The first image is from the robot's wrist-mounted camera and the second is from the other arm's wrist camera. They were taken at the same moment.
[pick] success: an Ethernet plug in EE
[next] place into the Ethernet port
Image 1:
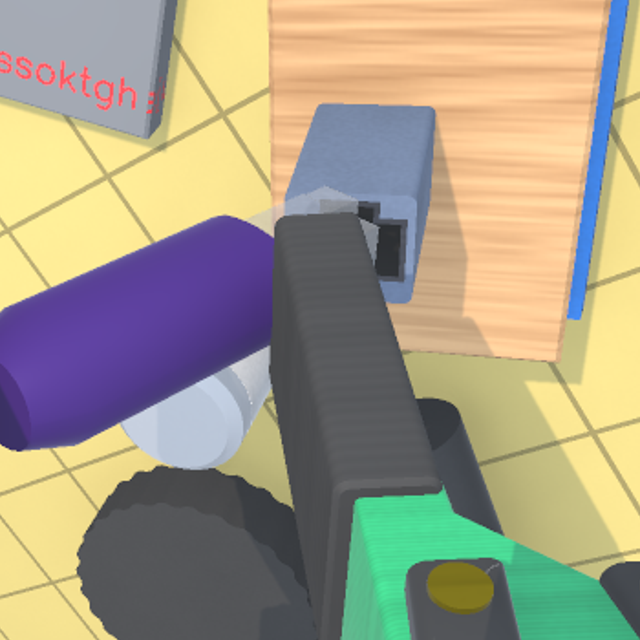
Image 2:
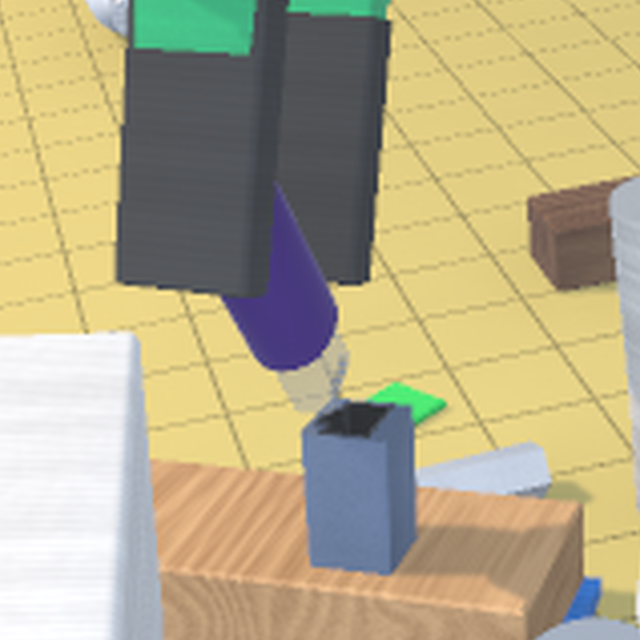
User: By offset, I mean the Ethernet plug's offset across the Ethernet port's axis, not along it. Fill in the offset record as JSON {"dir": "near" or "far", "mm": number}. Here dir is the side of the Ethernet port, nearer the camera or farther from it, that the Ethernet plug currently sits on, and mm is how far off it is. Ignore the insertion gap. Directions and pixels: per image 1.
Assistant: {"dir": "near", "mm": 5}
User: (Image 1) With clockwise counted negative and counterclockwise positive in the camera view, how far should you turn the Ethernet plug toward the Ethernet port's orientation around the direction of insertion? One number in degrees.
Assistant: +3°
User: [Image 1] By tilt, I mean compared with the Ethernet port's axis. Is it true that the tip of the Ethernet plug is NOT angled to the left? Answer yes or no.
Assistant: yes
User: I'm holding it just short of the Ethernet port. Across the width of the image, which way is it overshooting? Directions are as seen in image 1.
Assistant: To the left.
